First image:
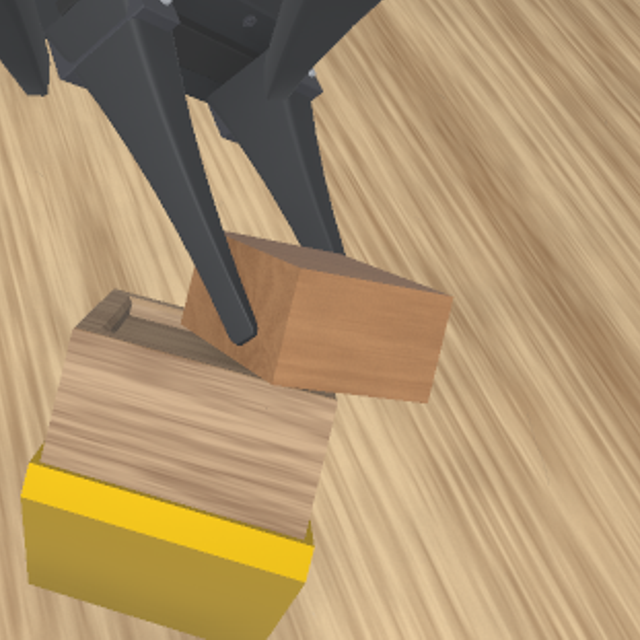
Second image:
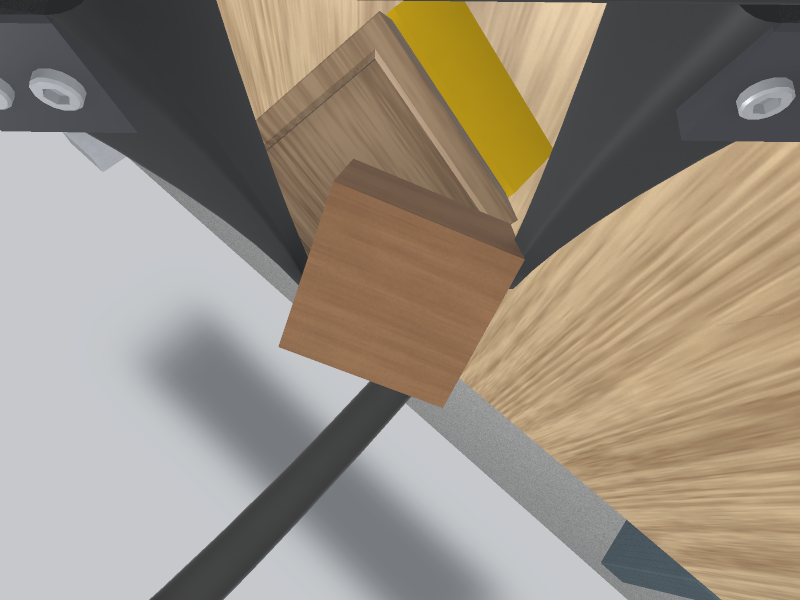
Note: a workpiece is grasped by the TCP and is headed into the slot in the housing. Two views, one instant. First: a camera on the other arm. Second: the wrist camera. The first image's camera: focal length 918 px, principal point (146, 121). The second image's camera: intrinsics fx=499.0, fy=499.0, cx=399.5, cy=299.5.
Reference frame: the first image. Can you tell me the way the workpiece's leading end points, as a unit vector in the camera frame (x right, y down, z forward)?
[-0.24, 0.97, -0.01]
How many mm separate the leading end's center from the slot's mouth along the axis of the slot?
0.1 mm
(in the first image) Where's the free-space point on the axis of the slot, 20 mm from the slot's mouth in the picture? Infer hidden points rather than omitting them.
(225, 270)
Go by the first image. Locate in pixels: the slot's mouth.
(209, 336)
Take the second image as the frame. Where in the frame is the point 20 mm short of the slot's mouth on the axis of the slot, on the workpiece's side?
(347, 212)
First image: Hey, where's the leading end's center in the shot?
(298, 361)
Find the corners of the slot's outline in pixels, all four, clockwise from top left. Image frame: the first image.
(133, 298), (295, 341), (304, 383), (107, 329)
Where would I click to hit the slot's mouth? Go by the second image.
(359, 194)
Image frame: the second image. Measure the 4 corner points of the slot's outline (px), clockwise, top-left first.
(237, 174), (374, 58), (481, 214), (347, 303)
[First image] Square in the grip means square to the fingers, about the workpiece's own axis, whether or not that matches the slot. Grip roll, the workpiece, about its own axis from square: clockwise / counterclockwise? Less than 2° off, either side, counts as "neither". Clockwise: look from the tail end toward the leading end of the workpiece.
clockwise
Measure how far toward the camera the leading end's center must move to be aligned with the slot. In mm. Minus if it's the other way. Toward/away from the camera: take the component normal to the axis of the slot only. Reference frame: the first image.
-1.7
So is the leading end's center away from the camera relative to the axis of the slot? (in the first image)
no
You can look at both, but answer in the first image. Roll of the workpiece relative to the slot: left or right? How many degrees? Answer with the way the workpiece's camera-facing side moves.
right, 32°
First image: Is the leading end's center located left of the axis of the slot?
no
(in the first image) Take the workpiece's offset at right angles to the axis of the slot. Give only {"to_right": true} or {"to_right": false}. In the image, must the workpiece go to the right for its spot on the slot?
{"to_right": false}
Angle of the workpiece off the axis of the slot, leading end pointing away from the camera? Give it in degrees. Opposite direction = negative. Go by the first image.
0
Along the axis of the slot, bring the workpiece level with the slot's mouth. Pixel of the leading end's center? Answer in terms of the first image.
(297, 362)
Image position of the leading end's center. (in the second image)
(401, 264)
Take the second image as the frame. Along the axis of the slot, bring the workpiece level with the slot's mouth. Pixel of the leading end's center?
(401, 264)
